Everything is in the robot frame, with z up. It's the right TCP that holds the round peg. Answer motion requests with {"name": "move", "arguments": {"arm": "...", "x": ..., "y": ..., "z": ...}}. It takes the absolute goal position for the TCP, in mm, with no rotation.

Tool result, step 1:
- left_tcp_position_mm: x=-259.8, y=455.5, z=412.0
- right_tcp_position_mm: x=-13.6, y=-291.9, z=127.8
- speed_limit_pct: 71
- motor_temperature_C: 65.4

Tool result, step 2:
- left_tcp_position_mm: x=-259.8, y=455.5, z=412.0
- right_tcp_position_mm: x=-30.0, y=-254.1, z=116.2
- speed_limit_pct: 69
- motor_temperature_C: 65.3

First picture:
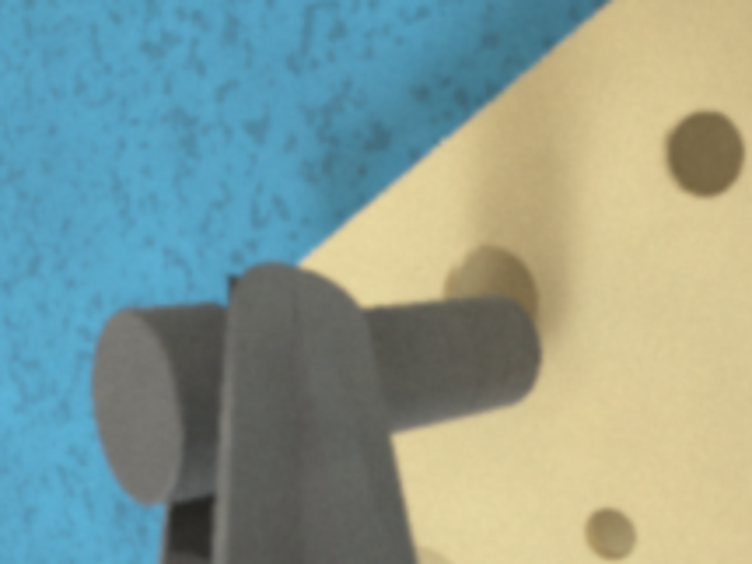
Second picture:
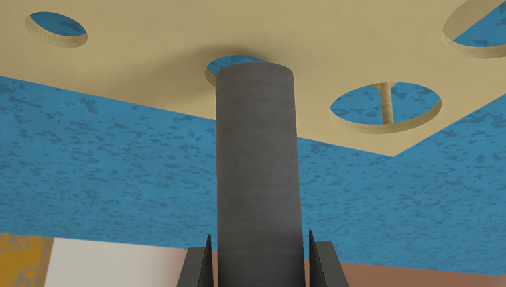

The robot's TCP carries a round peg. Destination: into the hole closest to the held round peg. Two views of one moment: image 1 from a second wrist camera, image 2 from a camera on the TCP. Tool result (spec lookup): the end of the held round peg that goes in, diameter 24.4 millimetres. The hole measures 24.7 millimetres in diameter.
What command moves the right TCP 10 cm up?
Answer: {"name": "move", "arguments": {"arm": "right", "x": -30.0, "y": -254.1, "z": 216.2}}
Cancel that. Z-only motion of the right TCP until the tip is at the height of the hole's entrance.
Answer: {"name": "move", "arguments": {"arm": "right", "x": -30.0, "y": -254.1, "z": 109.5}}
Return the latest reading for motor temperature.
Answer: 65.3 C
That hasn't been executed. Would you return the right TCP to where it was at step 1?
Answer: {"name": "move", "arguments": {"arm": "right", "x": -13.6, "y": -291.9, "z": 127.8}}
